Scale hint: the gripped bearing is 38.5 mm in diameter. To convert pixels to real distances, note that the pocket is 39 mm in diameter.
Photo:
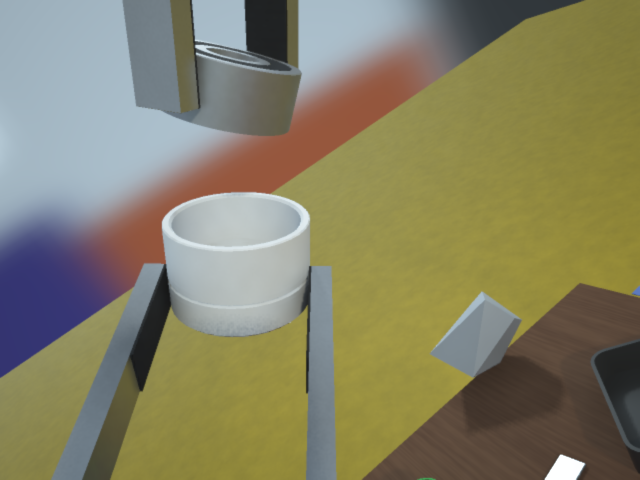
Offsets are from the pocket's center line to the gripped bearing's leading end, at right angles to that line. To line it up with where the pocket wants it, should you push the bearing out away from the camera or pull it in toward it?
Pull in
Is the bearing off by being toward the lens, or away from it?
Away from the lens, 2.1 mm.
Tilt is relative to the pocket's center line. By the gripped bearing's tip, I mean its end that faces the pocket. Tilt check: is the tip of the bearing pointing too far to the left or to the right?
left
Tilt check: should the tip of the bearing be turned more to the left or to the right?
right
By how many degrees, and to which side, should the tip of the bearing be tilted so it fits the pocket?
13° to the right
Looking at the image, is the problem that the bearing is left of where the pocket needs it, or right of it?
It's left of it.
